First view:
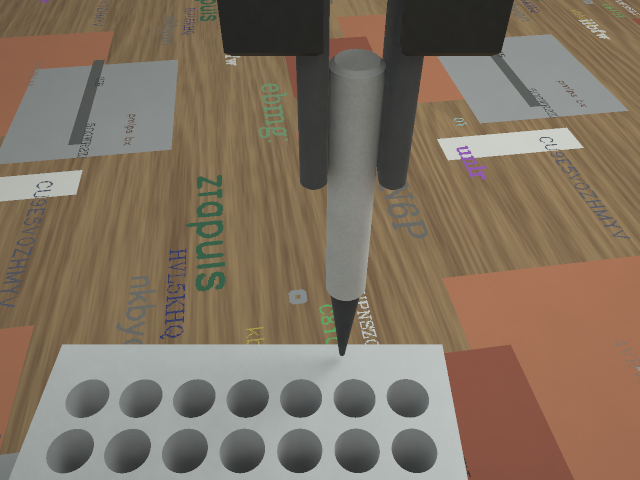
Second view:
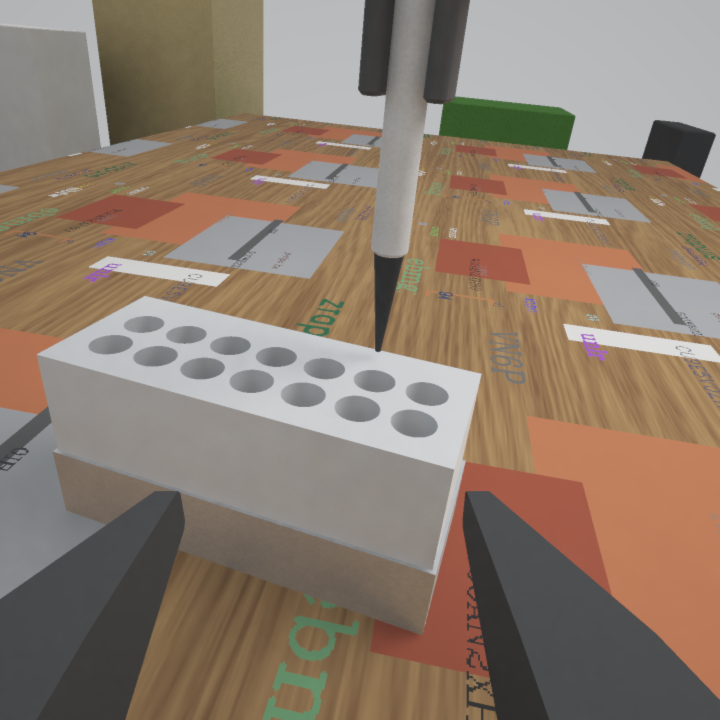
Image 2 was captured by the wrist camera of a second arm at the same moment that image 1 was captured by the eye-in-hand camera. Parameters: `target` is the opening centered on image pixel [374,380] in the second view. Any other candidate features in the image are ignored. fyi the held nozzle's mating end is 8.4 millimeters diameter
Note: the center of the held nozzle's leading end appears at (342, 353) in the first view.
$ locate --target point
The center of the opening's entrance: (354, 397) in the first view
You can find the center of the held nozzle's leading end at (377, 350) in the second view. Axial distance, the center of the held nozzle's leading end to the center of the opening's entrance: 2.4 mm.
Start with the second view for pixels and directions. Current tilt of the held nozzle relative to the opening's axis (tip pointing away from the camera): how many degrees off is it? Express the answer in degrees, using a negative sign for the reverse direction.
0
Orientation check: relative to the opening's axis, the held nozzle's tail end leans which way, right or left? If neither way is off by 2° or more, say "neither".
neither
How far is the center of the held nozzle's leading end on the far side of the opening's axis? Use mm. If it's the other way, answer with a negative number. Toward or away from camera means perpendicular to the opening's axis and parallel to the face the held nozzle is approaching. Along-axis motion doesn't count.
13.6
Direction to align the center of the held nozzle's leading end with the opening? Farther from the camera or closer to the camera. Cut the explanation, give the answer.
closer
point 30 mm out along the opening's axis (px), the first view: (359, 336)
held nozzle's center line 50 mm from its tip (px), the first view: (348, 235)
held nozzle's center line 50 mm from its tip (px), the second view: (397, 181)
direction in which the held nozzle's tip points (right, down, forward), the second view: [-0.08, 0.87, 0.49]
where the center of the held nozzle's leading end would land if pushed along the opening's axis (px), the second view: (377, 357)
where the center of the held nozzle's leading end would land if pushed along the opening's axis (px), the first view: (341, 358)
